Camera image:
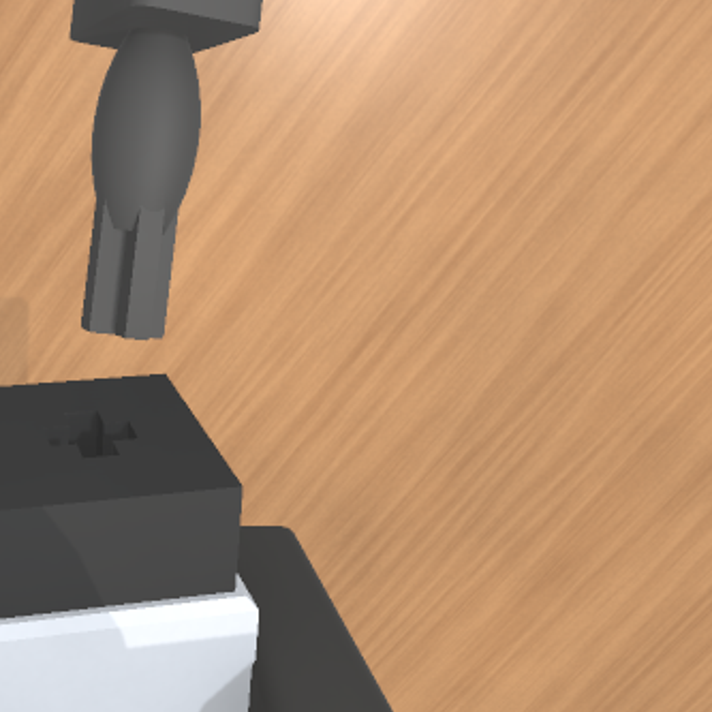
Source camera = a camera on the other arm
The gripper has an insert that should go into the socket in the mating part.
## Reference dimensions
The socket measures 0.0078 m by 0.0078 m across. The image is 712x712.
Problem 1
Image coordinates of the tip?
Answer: (121,334)

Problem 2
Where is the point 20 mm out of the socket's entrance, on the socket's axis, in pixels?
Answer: (95,216)

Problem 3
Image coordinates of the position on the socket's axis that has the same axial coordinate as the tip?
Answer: (92,336)

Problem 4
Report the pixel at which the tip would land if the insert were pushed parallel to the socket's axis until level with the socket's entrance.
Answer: (118,430)

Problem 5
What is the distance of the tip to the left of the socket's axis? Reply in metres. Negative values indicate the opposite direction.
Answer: -0.0025

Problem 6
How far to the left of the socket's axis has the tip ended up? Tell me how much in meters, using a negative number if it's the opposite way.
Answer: -0.0025

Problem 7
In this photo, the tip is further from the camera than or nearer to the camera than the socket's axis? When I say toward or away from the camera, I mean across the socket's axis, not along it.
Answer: further

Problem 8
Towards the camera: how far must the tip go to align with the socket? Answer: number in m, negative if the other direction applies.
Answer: +0.0007

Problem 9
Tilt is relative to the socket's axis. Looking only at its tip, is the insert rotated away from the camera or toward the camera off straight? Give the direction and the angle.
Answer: Toward the camera, 19°

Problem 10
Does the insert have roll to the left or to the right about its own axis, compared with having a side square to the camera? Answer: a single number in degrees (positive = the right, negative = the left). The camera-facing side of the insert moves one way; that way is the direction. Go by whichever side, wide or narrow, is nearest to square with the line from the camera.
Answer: +22

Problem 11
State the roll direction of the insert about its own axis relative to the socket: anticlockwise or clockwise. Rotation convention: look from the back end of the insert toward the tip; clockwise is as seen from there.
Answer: anticlockwise

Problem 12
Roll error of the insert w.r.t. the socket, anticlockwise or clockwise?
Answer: anticlockwise

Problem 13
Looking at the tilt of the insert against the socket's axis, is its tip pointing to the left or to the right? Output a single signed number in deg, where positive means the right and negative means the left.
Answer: -5

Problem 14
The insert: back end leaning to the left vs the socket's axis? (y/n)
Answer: no

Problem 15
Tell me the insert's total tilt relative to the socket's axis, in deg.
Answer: 19 degrees
